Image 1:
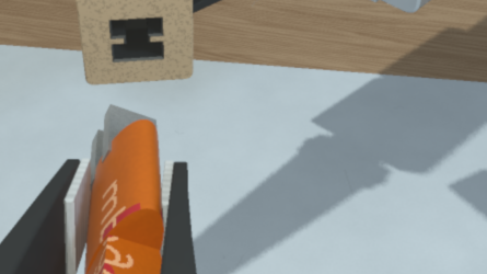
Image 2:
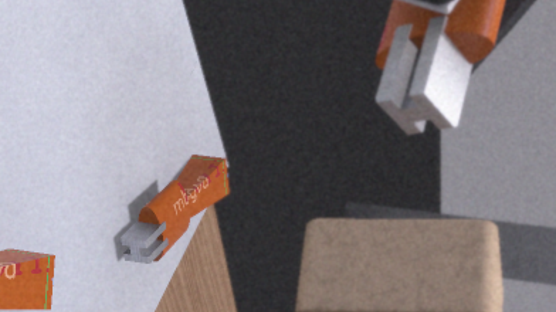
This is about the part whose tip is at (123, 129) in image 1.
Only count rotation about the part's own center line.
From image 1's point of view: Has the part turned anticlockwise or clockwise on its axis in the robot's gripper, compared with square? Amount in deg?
24 degrees clockwise
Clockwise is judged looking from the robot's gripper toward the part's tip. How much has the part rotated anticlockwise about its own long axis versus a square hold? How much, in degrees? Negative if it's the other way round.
-24
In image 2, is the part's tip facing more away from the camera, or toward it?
Toward
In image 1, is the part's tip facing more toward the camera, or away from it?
Away
